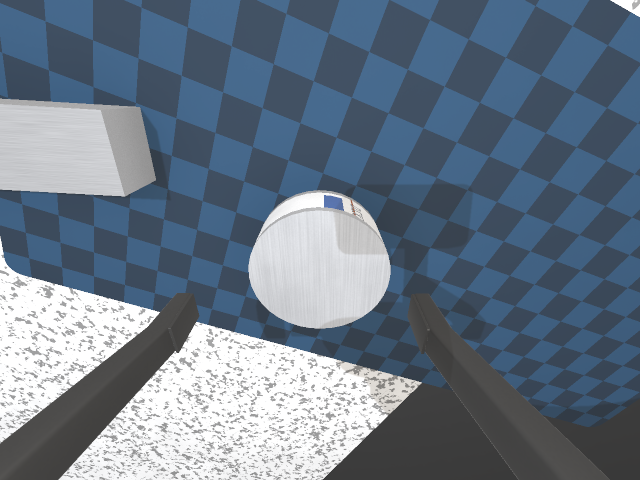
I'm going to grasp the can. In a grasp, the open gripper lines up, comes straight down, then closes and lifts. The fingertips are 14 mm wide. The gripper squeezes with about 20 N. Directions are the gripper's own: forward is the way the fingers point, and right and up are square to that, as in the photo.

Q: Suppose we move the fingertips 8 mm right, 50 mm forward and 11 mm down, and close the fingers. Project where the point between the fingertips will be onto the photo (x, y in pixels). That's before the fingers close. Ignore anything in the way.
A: (320, 265)

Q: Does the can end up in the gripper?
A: Yes.
